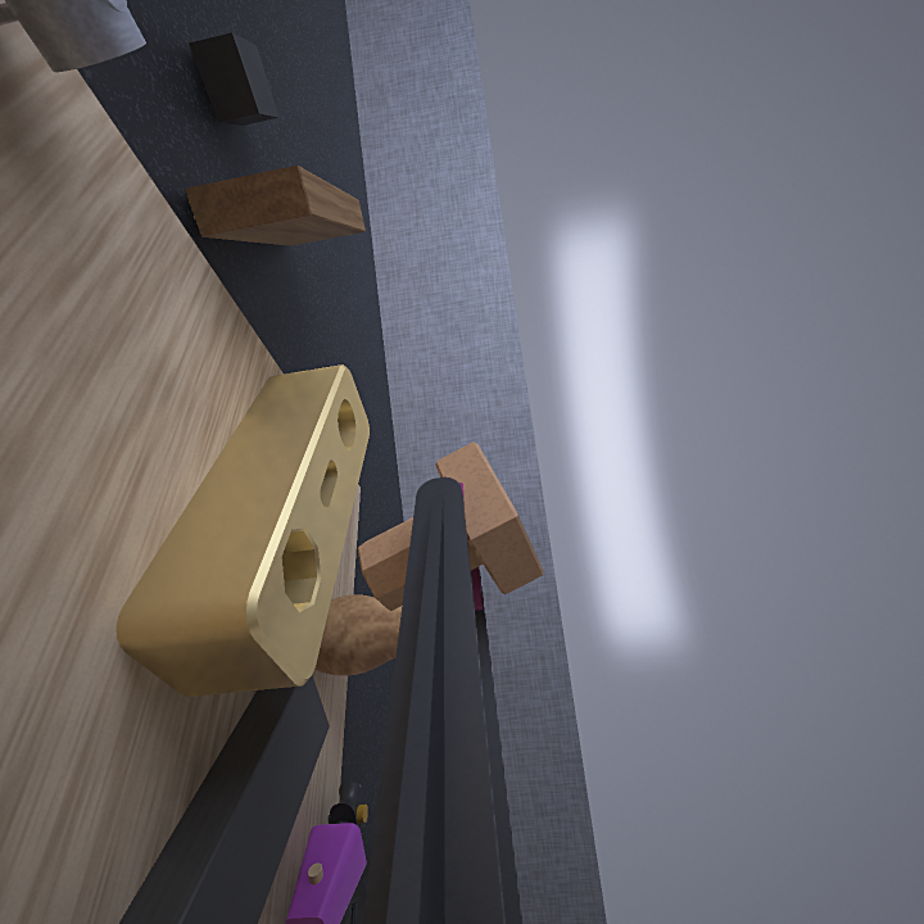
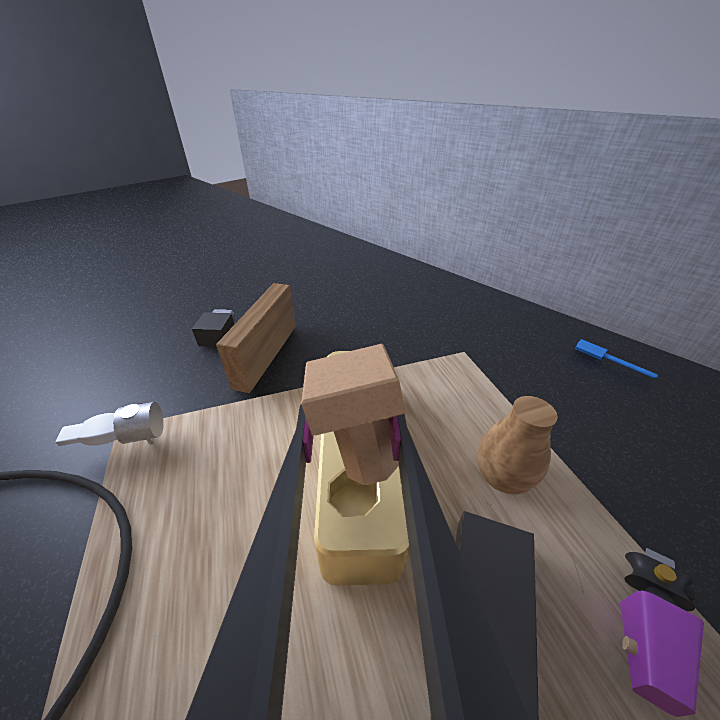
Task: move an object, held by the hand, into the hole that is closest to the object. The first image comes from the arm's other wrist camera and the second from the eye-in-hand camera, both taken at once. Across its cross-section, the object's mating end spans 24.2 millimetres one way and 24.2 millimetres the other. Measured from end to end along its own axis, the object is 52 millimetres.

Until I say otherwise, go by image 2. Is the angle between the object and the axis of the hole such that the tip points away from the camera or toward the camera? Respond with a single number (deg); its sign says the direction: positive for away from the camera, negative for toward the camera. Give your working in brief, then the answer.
If it were straight, the object would be seen about 33° from end-on
It's seen about 49° from end-on
Its back end leans 49 - 33 = 16° away from the camera, so its tip points toward the camera
Final answer: -16
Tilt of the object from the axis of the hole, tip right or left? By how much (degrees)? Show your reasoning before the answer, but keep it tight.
Tip at (372, 465)
50 mm back along its center line: (347, 373)
If it were straight, that would be at (376, 390)
The difference has a component of 28.9 px left
At about 2.53 px/mm, that's 28.9 / 2.53 = 11.4 mm
Its back end leans asin(11.4 / 50) = 13° that way, so its tip points right
Final answer: Right, 13 deg
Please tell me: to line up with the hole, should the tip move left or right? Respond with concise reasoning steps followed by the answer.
Tip at (372, 465), hole at (353, 491)
Gap along the axis ≈ 22.7 mm
Pushed straight in, it lands at (371, 490)
Its miss has a component of 17.7 px right
Scale that way ≈ 1.94 px/mm
Offset = 17.7 / 1.94 = 9.1 mm
Final answer: Left
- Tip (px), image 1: (375, 576)
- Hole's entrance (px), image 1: (303, 568)
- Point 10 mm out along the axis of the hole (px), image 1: (331, 564)
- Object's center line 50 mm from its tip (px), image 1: (504, 510)
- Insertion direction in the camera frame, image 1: [-0.99, 0.14, 0.09]
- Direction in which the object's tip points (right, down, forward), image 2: [0.22, 0.88, 0.41]
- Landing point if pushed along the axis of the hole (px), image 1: (313, 583)
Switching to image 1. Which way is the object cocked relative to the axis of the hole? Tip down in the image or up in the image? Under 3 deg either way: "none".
Down
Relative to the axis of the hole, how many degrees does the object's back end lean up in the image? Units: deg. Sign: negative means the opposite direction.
20
